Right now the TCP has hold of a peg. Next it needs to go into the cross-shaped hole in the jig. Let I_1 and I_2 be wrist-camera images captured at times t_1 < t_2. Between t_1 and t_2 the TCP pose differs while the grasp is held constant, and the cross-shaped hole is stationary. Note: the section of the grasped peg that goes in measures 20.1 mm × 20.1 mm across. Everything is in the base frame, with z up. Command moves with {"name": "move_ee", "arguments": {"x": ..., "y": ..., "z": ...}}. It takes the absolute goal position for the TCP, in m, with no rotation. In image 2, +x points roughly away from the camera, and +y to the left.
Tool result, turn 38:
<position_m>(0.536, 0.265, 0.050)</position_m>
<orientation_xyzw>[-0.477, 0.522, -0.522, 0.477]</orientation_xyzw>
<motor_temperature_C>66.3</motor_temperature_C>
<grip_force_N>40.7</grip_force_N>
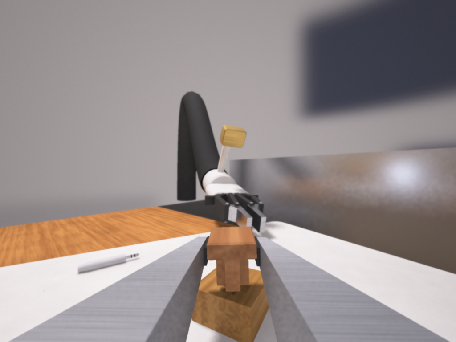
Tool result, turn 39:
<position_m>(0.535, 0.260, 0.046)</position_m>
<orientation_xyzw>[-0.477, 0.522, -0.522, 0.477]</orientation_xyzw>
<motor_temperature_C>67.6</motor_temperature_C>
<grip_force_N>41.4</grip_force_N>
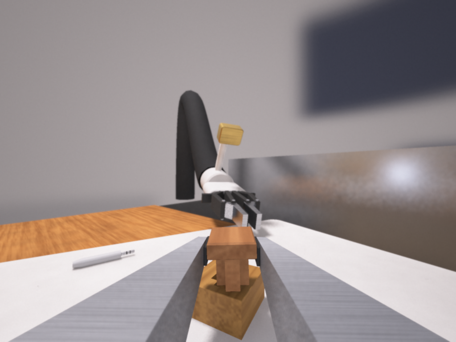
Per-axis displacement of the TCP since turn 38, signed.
(-0.001, -0.005, -0.004)

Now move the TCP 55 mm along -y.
{"name": "move_ee", "arguments": {"x": 0.535, "y": 0.205, "z": 0.046}}

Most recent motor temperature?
67.6 C
